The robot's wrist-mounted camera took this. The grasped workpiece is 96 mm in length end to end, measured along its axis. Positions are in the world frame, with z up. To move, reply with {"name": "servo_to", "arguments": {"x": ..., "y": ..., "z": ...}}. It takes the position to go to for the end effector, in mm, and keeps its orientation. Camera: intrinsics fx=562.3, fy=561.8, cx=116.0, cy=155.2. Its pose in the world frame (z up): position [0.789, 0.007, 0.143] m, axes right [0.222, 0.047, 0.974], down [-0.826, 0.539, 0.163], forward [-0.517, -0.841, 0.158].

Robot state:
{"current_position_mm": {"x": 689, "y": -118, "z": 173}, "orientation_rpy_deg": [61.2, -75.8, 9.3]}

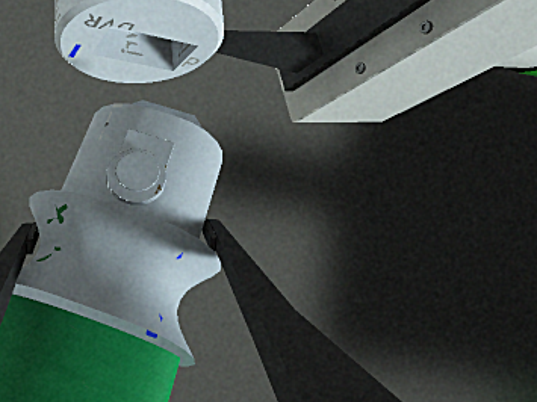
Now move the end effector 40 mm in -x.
{"name": "servo_to", "arguments": {"x": 649, "y": -118, "z": 173}}

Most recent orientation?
[61.2, -75.8, 9.3]

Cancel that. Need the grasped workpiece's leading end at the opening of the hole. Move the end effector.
{"name": "servo_to", "arguments": {"x": 701, "y": -137, "z": 164}}
